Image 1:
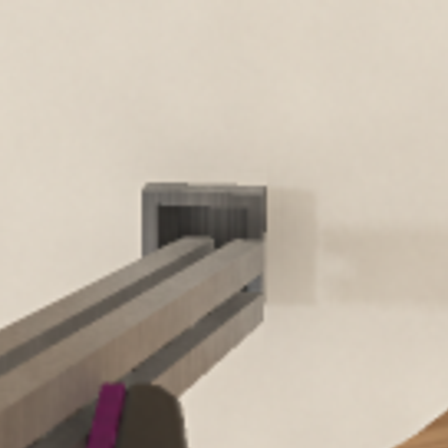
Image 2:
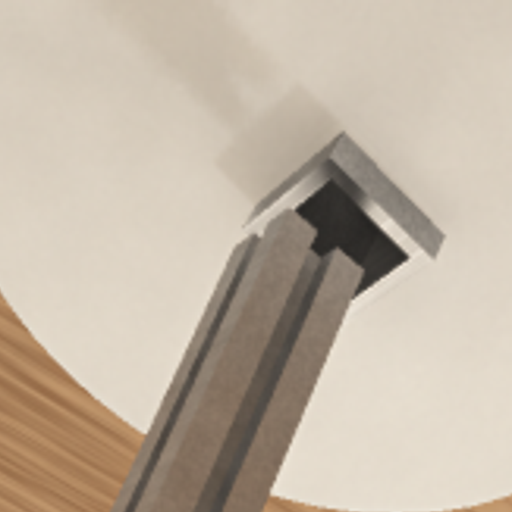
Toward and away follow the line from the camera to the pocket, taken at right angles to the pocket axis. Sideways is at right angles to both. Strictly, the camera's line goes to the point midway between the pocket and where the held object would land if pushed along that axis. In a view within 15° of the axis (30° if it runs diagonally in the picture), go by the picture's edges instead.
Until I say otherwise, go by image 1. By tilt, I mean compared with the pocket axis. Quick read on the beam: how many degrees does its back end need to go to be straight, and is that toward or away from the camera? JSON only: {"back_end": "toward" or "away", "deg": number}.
{"back_end": "away", "deg": 5.4}

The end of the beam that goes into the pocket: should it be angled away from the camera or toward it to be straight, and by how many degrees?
Toward the camera, 5.4°

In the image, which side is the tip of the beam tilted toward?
Right

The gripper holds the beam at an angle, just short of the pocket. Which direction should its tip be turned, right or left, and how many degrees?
Left, 8.2 degrees

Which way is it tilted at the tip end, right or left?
right

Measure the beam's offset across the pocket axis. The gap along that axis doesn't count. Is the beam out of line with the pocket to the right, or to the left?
right

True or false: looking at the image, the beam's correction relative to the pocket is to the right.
False

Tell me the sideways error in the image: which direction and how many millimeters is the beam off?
Right, 3.8 mm
